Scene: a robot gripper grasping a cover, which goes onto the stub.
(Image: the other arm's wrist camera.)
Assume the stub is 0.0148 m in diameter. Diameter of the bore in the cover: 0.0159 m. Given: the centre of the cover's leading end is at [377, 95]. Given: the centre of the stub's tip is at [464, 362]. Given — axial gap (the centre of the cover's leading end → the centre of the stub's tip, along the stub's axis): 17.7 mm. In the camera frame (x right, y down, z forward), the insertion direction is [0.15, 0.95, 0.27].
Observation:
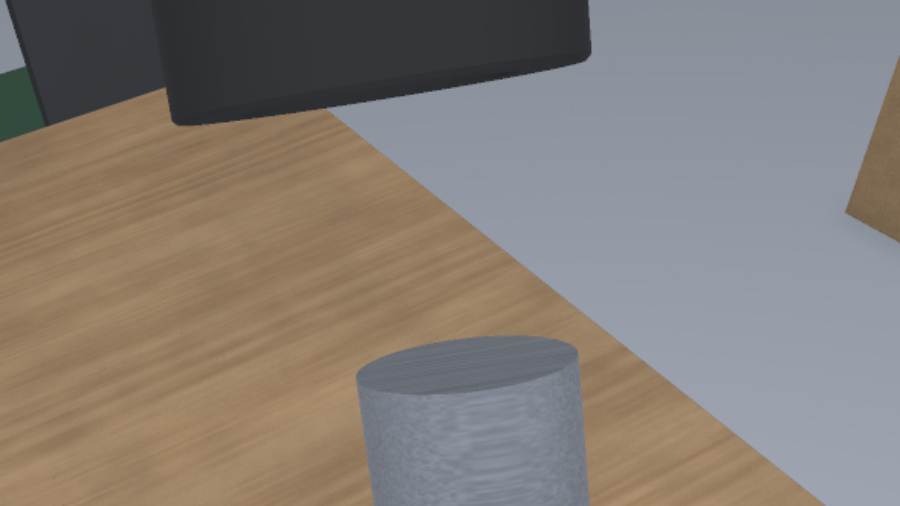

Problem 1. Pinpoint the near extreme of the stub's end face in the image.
[471, 391]
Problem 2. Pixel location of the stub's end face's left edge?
[356, 375]
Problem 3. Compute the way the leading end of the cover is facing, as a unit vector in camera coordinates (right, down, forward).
[0.15, 0.95, 0.27]
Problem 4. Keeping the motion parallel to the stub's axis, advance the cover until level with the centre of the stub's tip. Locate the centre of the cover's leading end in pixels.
[414, 392]
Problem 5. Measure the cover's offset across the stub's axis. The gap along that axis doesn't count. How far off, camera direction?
6.1 mm too close to the camera.
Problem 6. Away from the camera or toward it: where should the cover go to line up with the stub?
Away from it
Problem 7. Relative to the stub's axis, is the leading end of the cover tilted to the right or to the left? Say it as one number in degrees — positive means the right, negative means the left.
0
